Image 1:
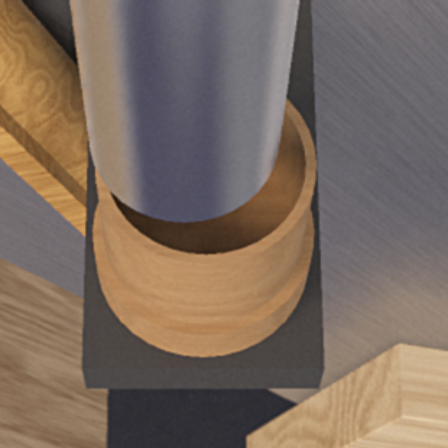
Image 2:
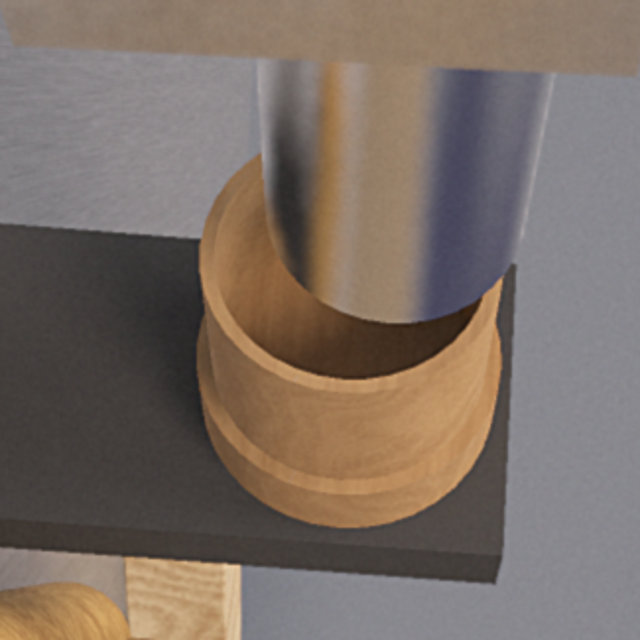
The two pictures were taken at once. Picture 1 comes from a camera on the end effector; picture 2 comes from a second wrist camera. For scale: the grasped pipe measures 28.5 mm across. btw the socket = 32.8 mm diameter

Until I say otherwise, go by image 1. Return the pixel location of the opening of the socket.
[205, 162]
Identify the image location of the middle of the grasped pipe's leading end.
[184, 136]
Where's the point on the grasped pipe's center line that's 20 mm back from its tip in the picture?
[184, 61]
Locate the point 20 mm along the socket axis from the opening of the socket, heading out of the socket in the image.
[207, 97]
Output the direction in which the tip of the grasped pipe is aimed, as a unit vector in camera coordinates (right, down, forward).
[0.00, 0.33, 0.95]
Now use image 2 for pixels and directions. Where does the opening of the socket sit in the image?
[352, 255]
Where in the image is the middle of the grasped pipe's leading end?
[395, 207]
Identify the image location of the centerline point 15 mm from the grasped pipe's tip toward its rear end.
[401, 128]
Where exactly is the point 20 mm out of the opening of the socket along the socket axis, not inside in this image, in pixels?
[355, 161]
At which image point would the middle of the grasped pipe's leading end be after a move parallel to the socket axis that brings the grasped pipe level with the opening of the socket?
[390, 284]
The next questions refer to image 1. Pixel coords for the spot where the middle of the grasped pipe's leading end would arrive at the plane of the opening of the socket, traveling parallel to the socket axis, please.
[184, 189]
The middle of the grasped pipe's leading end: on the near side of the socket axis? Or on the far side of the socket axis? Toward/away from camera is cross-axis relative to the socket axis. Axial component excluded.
Near side
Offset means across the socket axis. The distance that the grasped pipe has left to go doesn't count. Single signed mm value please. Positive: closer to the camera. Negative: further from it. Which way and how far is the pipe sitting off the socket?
4.8
